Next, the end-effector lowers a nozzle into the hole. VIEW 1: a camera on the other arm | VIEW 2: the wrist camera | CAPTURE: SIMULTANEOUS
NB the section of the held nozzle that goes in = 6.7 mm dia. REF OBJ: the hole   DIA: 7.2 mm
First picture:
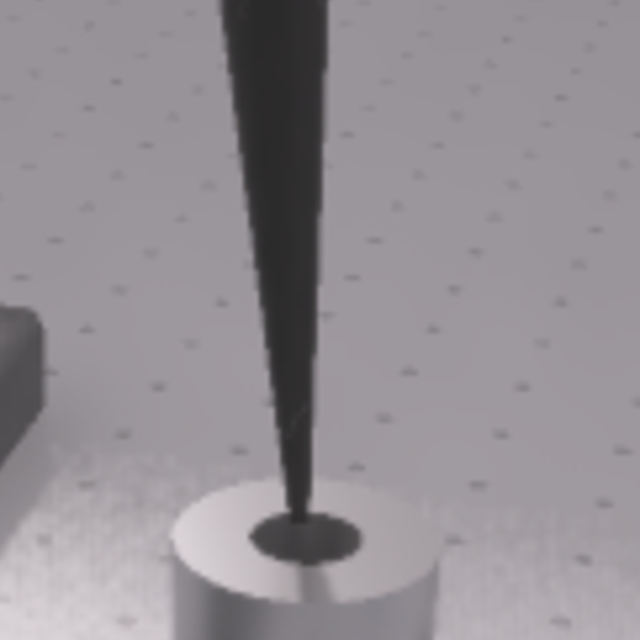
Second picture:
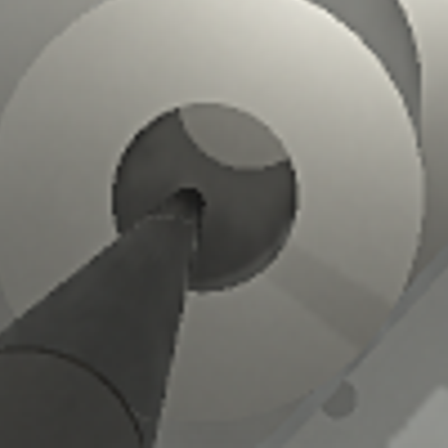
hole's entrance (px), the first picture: (306, 537)
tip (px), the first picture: (299, 520)
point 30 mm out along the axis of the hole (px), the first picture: (325, 81)
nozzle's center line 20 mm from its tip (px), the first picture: (284, 223)
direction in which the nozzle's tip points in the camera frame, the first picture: [0.09, 0.90, 0.43]
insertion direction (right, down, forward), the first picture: [0.01, 0.90, 0.44]
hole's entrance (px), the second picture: (204, 197)
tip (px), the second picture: (187, 204)
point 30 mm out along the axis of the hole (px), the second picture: (140, 340)
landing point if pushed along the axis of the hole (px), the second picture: (189, 200)
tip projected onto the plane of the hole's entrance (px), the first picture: (298, 535)
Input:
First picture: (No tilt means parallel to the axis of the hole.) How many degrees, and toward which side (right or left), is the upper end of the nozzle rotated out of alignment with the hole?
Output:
5° to the left
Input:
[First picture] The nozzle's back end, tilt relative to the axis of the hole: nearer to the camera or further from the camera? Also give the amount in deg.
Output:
0 degrees
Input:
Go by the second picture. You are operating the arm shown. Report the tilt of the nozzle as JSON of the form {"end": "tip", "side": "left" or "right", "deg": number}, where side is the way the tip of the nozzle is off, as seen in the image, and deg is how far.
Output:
{"end": "tip", "side": "right", "deg": 3}
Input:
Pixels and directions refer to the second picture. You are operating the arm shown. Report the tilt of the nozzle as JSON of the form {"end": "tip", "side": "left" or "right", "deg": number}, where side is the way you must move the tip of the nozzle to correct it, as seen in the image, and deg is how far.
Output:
{"end": "tip", "side": "left", "deg": 3}
